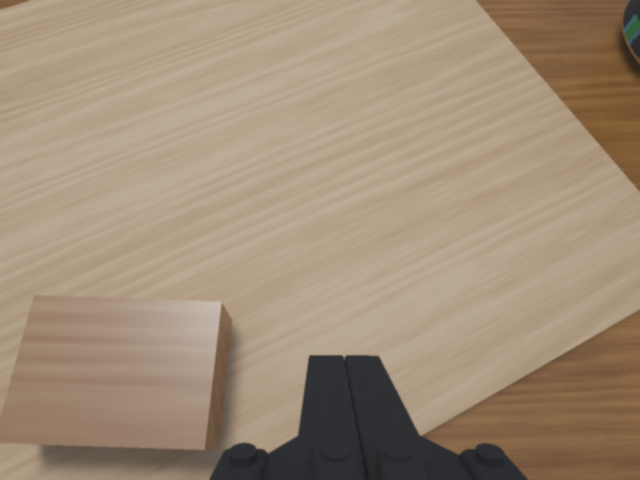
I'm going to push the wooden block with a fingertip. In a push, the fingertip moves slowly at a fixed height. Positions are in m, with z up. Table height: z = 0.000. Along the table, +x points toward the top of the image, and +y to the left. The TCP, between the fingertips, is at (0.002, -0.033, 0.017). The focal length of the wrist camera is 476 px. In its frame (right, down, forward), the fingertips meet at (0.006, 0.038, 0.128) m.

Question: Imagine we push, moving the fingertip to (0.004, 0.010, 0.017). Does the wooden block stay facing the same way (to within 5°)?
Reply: Yes
